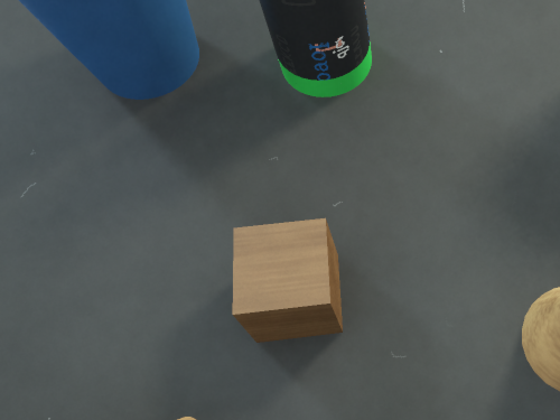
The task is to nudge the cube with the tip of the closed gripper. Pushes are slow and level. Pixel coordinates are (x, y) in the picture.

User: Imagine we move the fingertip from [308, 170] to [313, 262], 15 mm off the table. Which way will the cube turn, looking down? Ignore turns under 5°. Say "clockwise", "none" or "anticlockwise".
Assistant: clockwise
